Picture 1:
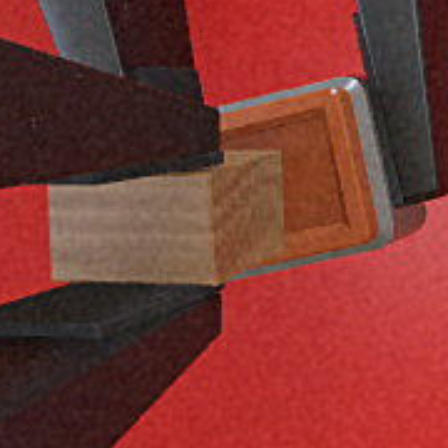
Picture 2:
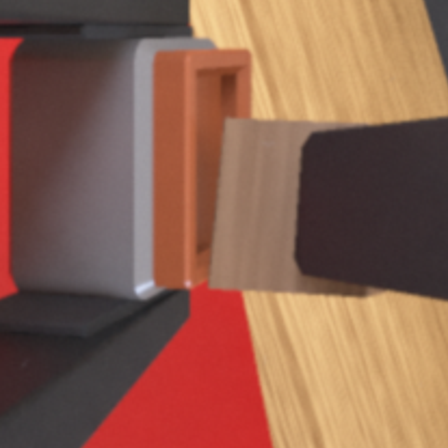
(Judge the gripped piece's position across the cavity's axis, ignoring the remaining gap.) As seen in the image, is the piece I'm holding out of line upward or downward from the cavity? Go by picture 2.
downward
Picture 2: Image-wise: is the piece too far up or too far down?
Too far down
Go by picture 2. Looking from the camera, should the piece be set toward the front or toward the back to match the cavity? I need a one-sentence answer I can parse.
It should be set toward the front.
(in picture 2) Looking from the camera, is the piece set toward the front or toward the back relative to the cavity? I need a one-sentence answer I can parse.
It is set toward the back.
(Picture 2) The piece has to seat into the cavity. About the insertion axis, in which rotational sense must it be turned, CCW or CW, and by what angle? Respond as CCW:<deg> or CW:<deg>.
CCW:12
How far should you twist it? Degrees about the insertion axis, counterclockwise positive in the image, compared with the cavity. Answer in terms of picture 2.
+12
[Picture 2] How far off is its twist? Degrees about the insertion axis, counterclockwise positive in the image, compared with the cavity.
-12
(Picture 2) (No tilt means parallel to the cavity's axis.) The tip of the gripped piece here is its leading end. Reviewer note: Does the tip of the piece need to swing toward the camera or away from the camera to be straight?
The tip needs to swing 4° away from the camera.
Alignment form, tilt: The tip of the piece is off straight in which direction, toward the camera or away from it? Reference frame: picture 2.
The tip is off straight by 4° toward the camera.
